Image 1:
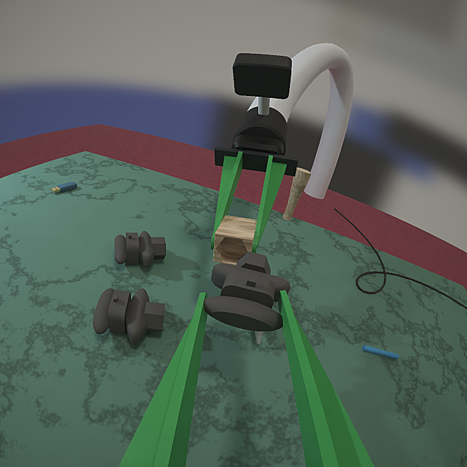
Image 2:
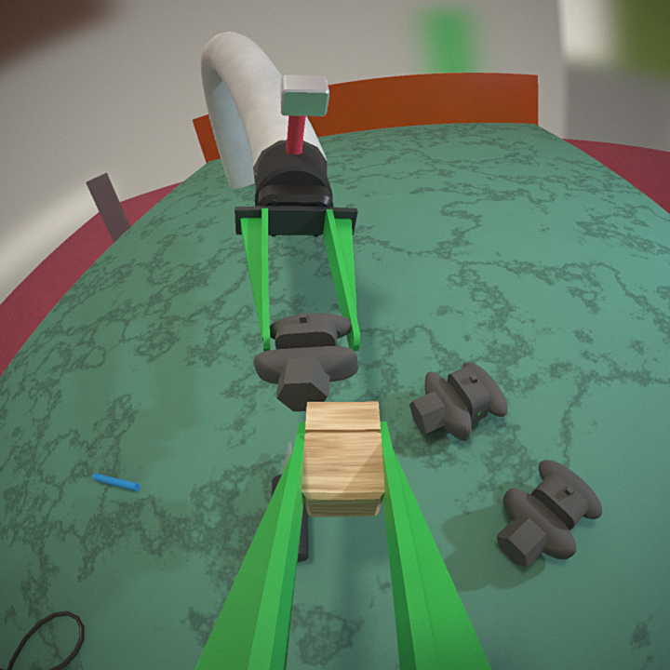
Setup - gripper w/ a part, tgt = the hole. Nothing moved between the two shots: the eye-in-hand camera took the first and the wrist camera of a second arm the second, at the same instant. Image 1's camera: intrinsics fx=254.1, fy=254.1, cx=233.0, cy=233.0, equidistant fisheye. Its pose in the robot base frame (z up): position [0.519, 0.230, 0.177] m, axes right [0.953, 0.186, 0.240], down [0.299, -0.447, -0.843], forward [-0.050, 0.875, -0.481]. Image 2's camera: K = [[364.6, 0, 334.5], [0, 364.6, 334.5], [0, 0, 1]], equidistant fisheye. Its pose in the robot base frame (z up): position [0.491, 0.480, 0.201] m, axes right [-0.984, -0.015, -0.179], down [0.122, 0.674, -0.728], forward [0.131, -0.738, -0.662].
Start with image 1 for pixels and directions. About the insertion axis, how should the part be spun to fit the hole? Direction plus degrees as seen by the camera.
CCW 5°

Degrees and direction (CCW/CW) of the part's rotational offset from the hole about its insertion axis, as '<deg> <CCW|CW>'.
5 CW

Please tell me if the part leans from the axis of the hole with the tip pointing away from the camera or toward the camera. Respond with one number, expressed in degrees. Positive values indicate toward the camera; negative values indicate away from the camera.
4

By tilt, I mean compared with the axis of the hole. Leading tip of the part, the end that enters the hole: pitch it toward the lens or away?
Away
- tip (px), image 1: (254, 264)
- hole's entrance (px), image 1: (232, 251)
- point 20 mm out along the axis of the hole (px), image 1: (226, 265)
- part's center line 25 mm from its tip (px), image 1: (249, 287)
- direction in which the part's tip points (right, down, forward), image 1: [0.19, -0.47, 0.86]
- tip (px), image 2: (301, 397)
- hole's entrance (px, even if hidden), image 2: (342, 418)
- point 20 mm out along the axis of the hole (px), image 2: (342, 381)
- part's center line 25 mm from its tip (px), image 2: (306, 359)
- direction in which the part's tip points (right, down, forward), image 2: [-0.02, 0.66, -0.75]
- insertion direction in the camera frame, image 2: [-0.01, 0.70, -0.71]
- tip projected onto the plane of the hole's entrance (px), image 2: (300, 419)
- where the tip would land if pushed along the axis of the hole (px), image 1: (255, 256)

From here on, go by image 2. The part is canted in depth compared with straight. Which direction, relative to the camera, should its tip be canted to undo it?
Away from the camera

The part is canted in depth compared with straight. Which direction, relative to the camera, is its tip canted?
Toward the camera
